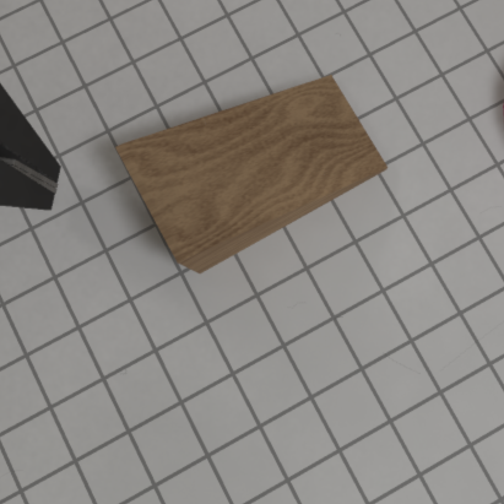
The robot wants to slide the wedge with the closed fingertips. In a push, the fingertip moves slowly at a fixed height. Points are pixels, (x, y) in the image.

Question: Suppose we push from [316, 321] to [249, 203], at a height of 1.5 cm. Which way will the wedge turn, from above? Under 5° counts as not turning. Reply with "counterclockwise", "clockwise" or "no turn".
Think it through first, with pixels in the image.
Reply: In the image, it goes mostly up.
The center of mass is at [237, 179].
The push's line passes through the center of mass.
Pushing up, through the center of mass, slides it with almost no turn.
Answer: no turn
